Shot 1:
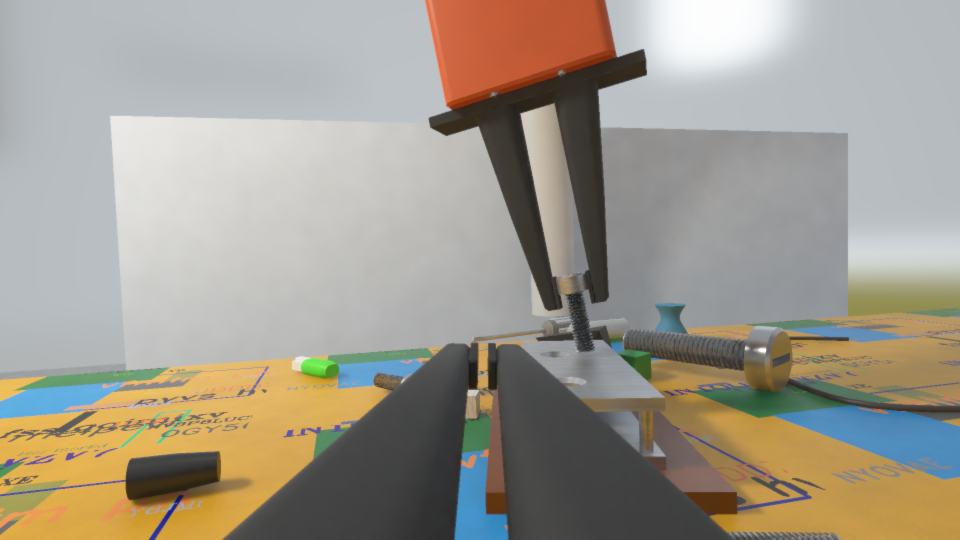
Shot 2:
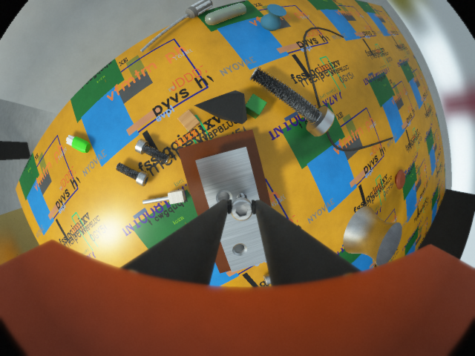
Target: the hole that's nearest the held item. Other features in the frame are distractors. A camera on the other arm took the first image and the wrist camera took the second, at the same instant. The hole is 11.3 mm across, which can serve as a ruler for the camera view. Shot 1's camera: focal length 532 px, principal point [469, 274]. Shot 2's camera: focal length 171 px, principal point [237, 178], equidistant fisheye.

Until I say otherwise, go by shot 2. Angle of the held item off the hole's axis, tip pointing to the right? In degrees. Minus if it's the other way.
10

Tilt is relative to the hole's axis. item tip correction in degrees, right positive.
-10
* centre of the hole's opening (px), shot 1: [554, 354]
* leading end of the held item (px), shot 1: [586, 351]
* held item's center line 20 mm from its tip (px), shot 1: [578, 312]
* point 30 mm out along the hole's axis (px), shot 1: [553, 296]
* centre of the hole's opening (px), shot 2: [224, 198]
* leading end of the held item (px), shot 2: [241, 198]
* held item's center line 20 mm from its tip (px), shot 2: [241, 203]
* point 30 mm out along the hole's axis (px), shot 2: [227, 206]
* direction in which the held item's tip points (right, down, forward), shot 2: [0.03, -0.10, 0.99]
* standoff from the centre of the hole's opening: 2 mm
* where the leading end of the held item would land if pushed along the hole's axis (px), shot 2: [241, 197]
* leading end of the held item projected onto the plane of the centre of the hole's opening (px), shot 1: [586, 355]
